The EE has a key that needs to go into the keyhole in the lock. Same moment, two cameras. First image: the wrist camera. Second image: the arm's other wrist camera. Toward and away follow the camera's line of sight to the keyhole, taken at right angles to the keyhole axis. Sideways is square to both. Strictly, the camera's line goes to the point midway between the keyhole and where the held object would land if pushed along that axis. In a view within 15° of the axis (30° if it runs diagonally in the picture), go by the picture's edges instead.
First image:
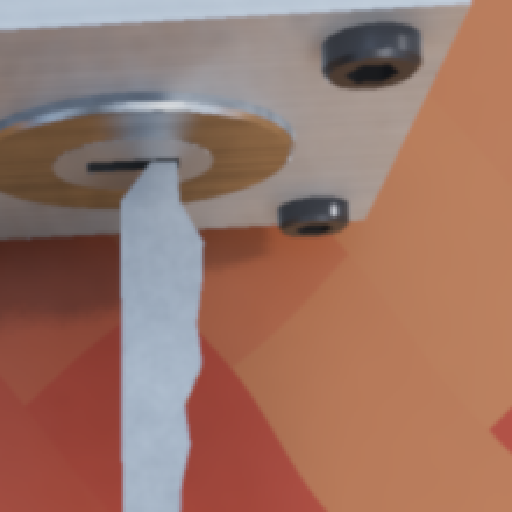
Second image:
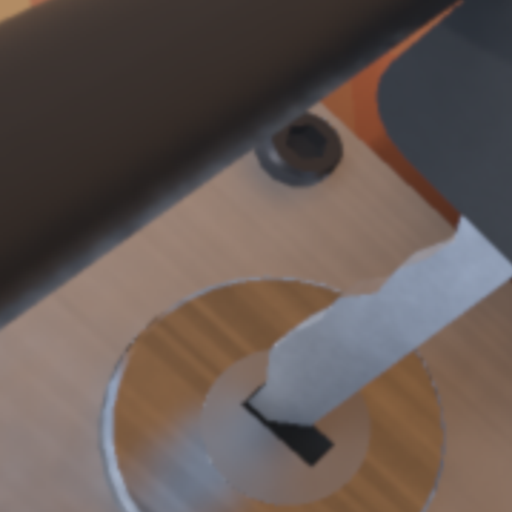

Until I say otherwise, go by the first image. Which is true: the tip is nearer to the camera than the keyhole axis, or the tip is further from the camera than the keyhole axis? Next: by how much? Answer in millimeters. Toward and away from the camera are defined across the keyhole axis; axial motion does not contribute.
0.2 mm further

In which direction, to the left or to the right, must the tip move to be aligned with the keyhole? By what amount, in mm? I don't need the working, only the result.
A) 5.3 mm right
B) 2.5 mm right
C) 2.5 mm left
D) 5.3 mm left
C

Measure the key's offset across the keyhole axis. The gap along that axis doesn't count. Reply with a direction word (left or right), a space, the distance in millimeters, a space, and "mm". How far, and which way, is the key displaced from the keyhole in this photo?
right 2.5 mm

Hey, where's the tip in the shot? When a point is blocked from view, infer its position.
(163, 166)

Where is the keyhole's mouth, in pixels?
(132, 164)

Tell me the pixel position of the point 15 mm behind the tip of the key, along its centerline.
(164, 357)

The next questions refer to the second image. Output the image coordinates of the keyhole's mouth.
(288, 425)

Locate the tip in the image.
(267, 401)

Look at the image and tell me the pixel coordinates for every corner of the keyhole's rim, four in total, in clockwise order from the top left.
(239, 404), (265, 381), (335, 445), (311, 469)

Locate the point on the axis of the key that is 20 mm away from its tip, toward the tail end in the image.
(410, 292)

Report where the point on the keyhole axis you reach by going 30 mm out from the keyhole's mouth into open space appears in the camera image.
(496, 247)

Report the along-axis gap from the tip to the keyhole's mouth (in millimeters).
0.2

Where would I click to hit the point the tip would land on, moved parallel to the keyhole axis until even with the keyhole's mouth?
(266, 402)

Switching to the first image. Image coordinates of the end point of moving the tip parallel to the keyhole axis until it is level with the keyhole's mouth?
(163, 163)
